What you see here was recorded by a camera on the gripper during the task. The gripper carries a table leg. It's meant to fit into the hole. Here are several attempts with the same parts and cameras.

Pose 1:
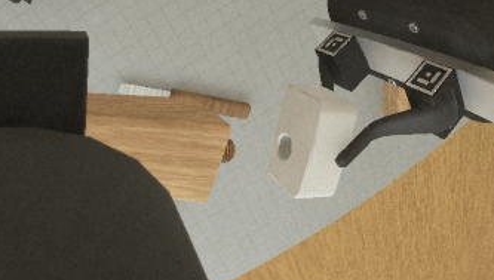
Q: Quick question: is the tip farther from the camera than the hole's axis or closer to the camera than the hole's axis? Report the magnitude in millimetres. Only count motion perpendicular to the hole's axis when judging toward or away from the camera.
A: 0 mm
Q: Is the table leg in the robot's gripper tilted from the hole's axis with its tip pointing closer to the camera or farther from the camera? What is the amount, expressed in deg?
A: 9 deg farther
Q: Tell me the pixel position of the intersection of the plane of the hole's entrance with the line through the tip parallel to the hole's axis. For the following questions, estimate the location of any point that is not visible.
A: [283, 151]
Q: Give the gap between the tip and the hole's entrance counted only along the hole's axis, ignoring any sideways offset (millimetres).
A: 27

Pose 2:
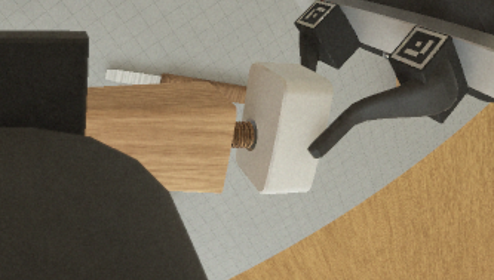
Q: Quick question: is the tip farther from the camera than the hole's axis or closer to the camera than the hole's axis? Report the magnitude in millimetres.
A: 0 mm
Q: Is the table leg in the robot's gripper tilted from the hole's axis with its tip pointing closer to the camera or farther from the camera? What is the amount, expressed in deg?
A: 0 deg
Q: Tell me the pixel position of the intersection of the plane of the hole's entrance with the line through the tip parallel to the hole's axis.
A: [250, 134]
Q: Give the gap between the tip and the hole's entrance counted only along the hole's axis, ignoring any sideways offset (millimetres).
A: 0

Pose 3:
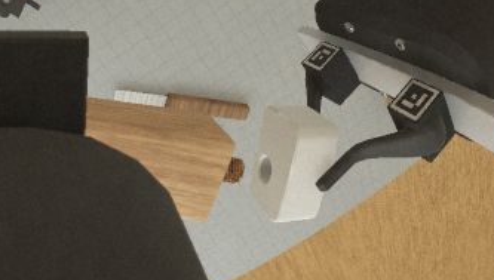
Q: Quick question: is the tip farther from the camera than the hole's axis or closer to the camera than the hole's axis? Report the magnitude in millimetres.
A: 12 mm closer
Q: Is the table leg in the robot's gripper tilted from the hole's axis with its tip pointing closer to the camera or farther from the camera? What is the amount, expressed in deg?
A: 4 deg farther
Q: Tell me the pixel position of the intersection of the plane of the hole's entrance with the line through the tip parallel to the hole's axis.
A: [278, 168]
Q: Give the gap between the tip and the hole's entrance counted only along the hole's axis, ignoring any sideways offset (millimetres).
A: 18
